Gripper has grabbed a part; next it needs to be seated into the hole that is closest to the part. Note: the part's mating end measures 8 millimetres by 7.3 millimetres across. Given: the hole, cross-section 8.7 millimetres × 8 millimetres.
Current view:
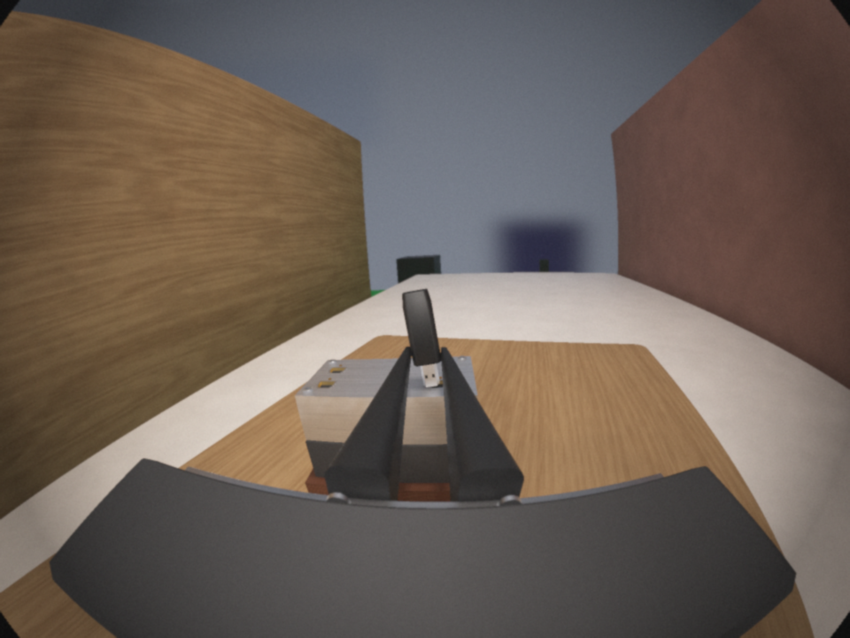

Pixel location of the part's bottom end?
(431, 384)
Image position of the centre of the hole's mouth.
(440, 383)
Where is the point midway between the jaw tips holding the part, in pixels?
(426, 351)
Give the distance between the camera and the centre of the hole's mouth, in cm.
16.5 cm
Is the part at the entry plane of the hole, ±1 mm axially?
yes
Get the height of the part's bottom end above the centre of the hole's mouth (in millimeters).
0.8 mm
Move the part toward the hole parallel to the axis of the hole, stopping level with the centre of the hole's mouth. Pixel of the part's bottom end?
(431, 385)
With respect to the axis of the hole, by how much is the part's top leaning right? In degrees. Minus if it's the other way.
-7
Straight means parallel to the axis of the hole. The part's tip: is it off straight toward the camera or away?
Toward, by 3°.
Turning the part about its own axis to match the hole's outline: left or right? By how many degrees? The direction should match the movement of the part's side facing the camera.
Can't tell exactly from this view: somewhere between 17° left and 13° right. I'd look again from closer, or from another side.
